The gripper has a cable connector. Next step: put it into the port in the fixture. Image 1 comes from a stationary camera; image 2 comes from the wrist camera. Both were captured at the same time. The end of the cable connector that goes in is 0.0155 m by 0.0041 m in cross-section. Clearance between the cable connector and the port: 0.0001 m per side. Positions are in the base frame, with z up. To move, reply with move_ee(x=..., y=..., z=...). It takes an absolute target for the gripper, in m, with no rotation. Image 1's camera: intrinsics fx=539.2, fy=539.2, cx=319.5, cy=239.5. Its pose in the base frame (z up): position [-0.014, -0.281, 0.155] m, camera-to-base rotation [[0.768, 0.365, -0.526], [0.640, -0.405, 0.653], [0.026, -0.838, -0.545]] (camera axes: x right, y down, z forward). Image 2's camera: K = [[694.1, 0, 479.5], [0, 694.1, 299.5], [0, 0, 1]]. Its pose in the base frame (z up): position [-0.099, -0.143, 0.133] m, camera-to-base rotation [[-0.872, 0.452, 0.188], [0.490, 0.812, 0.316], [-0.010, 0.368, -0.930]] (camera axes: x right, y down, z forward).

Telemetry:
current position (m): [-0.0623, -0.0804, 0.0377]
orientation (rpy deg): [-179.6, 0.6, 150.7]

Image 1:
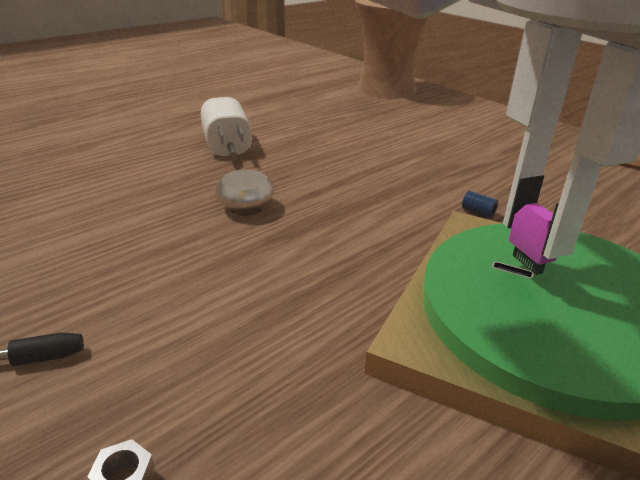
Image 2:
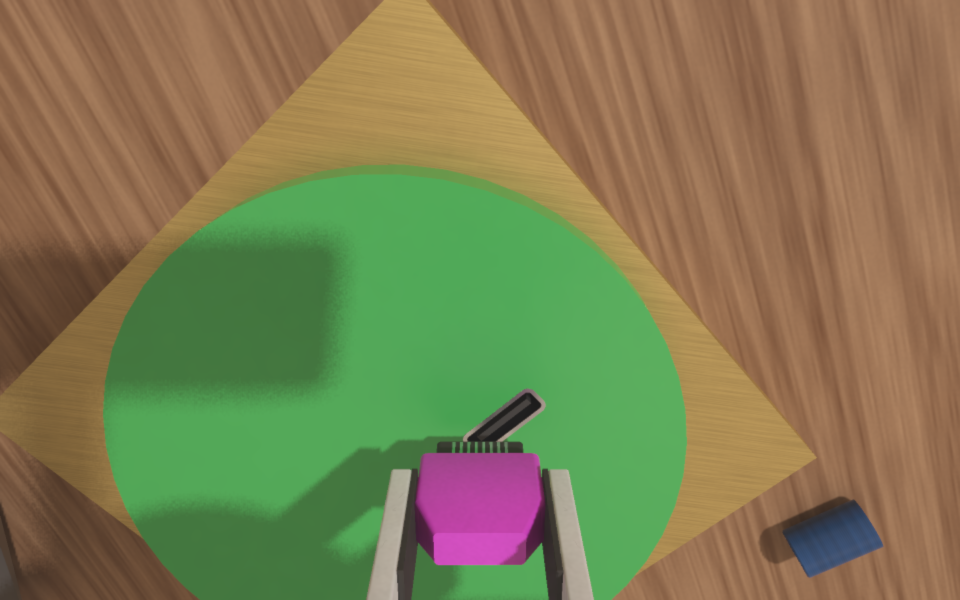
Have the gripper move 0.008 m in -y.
move_ee(x=-0.0623, y=-0.0884, z=0.0377)
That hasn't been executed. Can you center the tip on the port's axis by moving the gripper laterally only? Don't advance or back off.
move_ee(x=-0.0674, y=-0.0805, z=0.0377)
